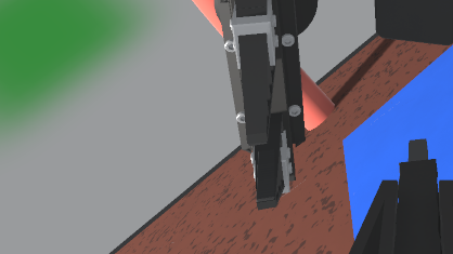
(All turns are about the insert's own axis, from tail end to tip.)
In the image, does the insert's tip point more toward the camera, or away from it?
Away
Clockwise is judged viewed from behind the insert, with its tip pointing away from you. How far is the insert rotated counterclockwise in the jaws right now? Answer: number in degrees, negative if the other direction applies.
6.8
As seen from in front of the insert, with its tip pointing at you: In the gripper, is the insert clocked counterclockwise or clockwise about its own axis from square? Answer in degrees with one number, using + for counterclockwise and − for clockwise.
-6.8
